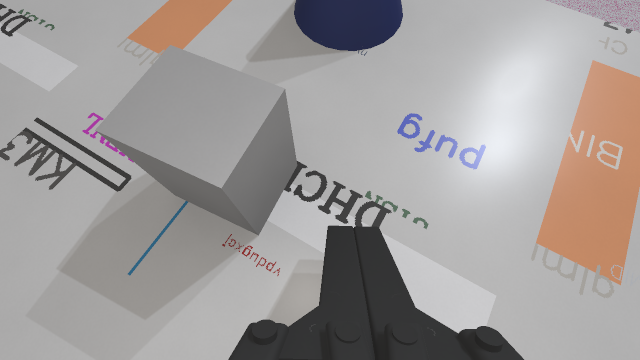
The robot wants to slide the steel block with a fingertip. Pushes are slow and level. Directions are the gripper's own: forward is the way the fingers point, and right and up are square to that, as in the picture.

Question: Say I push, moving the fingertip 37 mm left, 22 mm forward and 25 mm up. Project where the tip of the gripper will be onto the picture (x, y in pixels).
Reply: [253, 163]

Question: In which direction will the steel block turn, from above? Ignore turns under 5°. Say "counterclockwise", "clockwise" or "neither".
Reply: counterclockwise
